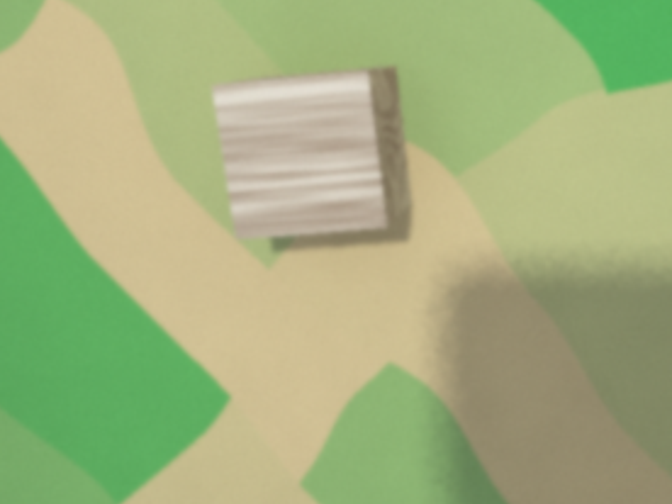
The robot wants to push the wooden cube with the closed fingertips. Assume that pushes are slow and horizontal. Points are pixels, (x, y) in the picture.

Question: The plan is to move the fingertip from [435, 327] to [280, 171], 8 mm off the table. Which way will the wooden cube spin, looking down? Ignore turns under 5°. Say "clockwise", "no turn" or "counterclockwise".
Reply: clockwise
